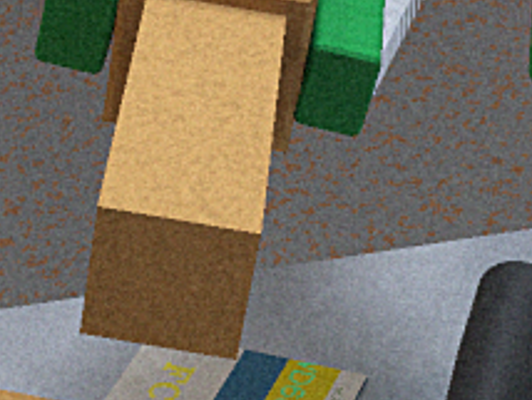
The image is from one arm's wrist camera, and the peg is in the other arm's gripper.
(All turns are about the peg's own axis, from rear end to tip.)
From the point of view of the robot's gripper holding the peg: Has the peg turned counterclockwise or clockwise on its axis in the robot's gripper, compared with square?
Clockwise
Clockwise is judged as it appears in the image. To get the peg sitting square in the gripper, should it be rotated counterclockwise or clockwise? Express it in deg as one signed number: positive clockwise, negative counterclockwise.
4
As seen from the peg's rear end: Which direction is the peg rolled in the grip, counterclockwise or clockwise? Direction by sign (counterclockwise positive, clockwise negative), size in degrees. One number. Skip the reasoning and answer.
-4
